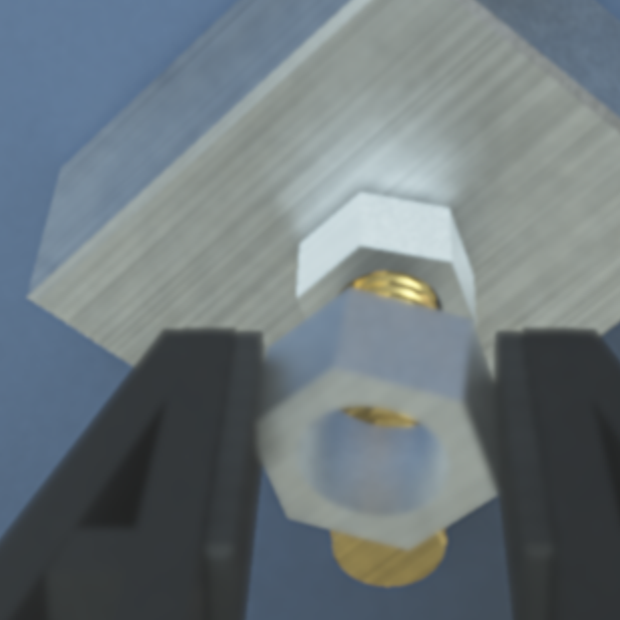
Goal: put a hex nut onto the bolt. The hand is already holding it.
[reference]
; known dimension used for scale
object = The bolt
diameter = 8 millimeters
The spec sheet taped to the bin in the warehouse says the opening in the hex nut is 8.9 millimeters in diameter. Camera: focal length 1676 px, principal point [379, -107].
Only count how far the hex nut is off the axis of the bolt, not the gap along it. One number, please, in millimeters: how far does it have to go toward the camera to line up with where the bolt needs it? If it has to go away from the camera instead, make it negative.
-18.9 mm
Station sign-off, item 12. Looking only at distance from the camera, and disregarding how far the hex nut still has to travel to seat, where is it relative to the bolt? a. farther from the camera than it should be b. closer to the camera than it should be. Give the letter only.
b
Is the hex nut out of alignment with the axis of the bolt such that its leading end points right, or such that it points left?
right
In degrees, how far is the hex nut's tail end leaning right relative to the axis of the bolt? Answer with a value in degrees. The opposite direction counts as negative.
-7
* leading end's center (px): [386, 375]
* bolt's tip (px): [388, 550]
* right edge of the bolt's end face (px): [445, 549]
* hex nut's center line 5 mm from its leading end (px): [376, 437]
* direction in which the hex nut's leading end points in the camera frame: [0.12, -0.48, 0.87]
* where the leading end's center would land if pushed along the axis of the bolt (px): [386, 341]
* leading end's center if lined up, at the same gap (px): [389, 586]
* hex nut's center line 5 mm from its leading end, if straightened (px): [387, 437]
